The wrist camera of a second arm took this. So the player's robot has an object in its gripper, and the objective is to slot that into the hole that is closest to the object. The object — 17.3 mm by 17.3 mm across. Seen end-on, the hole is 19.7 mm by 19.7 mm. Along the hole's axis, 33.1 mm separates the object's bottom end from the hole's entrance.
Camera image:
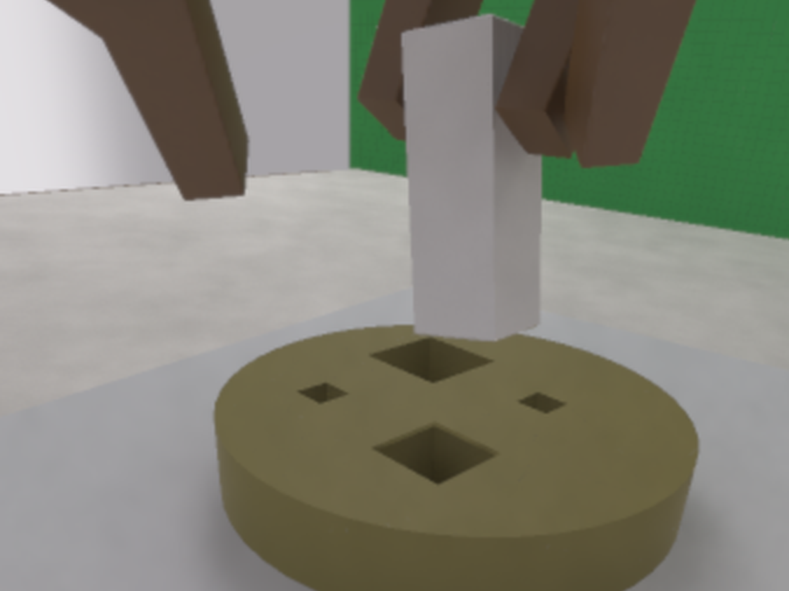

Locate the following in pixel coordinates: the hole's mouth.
(436, 450)
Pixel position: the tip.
(478, 330)
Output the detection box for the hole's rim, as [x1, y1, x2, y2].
[374, 423, 496, 482]
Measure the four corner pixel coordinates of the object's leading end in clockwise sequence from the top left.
(418, 334), (465, 321), (536, 326), (493, 341)
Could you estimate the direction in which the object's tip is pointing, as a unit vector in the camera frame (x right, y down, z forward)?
[0.03, 0.95, 0.31]
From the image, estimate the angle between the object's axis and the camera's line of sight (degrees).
80
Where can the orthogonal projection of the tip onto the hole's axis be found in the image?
(446, 309)
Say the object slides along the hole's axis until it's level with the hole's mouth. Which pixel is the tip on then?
(464, 479)
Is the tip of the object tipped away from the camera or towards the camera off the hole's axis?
Towards
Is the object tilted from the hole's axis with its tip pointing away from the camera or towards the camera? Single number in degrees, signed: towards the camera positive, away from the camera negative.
8
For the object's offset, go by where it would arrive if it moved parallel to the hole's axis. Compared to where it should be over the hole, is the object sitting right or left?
right
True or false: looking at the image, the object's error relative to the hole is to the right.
True
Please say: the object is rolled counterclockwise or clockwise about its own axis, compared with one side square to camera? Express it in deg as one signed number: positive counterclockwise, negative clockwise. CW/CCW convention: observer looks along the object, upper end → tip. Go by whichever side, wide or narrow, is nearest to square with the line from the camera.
-32
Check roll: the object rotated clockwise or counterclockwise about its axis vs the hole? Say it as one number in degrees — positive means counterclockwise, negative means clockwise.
9
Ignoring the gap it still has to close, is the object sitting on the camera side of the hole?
Yes
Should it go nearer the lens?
No
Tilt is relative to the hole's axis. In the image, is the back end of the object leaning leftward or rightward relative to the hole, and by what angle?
Leftward, 6°
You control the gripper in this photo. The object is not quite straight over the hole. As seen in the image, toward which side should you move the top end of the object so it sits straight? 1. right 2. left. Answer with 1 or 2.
1
